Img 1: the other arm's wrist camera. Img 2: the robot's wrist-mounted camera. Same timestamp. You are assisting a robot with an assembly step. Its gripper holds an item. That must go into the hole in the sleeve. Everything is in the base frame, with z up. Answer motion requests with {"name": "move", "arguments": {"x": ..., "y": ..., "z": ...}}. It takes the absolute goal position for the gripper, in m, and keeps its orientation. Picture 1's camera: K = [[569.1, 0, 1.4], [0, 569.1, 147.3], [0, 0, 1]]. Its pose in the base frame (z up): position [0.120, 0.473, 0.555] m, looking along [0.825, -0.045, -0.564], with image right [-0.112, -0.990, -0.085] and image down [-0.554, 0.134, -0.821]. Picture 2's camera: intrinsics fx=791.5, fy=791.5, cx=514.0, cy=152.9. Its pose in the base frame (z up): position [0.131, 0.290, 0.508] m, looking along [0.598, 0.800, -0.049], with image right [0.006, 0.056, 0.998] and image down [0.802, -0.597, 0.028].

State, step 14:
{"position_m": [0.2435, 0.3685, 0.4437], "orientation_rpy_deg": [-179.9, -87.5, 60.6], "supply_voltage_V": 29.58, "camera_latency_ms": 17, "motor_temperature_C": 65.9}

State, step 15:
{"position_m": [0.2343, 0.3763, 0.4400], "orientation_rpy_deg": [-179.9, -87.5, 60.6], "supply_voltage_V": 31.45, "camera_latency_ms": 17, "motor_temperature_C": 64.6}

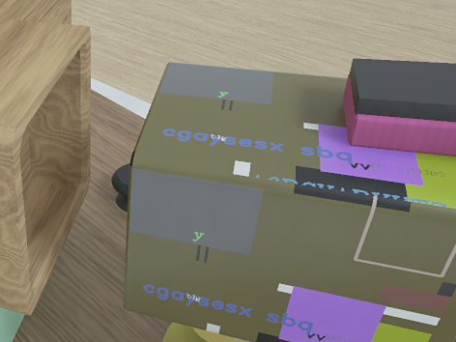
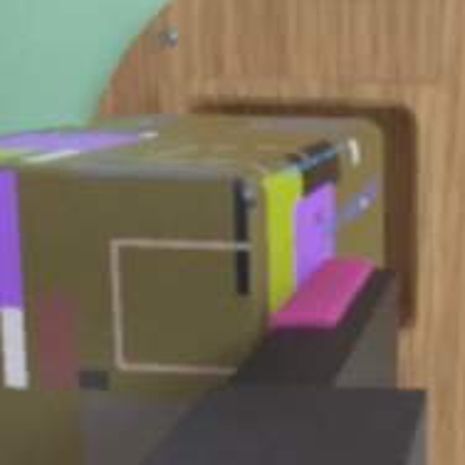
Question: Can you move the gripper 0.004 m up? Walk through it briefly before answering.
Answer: Now at [0.2343, 0.3763, 0.4400]
Move by [0.0000, 0.0000, 0.0040]
x: 0.2343 + 0.0000 = 0.2343
y: 0.3763 + 0.0000 = 0.3763
z: 0.4400 + 0.0040 = 0.4440
Answer: {"name": "move", "arguments": {"x": 0.2343, "y": 0.3763, "z": 0.4440}}
